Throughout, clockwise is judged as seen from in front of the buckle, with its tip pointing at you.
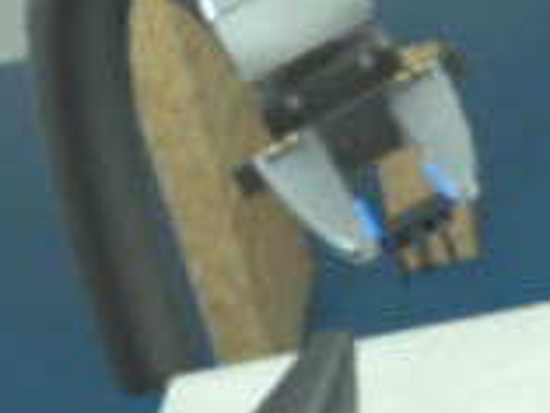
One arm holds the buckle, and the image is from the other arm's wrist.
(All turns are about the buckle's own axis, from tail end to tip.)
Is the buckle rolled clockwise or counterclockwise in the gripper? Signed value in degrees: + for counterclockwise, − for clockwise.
2
